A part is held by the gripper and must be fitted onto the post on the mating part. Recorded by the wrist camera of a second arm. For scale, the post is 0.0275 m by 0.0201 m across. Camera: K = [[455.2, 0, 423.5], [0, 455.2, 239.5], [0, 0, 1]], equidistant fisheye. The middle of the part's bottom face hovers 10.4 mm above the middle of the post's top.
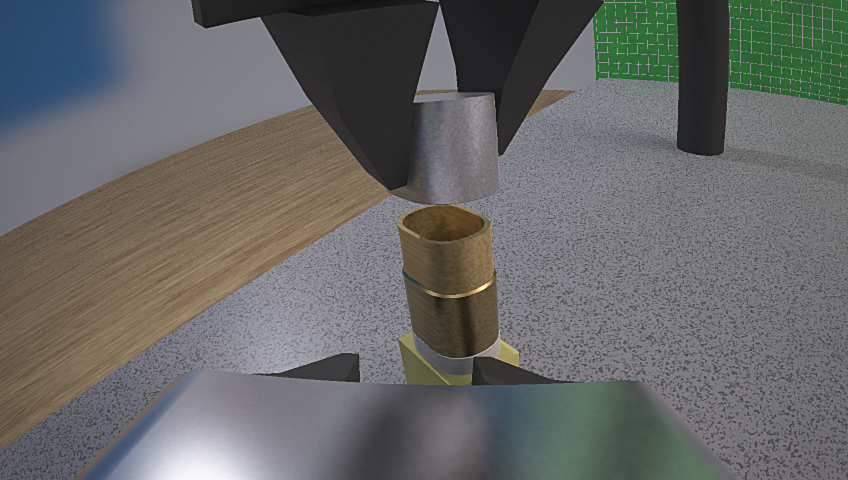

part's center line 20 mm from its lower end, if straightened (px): (432, 110)
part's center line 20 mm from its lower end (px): (434, 109)
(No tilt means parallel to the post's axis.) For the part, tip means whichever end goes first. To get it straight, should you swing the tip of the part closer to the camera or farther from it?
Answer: farther
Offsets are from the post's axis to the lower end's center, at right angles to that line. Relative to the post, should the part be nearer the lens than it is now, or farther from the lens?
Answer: Farther
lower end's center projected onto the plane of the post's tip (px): (445, 224)
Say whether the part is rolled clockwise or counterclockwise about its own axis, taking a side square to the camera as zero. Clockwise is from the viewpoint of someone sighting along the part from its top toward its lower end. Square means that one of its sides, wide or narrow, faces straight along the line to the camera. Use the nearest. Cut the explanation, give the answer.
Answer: counterclockwise
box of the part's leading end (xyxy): [386, 173, 499, 205]
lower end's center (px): (441, 187)
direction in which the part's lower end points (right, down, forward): [0.10, 0.93, 0.36]
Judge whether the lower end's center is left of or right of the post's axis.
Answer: right
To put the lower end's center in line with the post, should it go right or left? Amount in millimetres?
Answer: left, 0.8 mm
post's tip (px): (442, 221)
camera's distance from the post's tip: 12.2 cm
